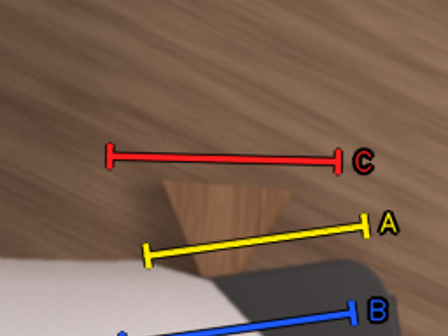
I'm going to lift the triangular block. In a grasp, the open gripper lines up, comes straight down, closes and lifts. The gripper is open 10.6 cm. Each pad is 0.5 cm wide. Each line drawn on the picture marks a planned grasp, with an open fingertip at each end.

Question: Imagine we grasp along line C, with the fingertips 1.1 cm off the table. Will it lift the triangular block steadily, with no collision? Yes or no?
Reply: No
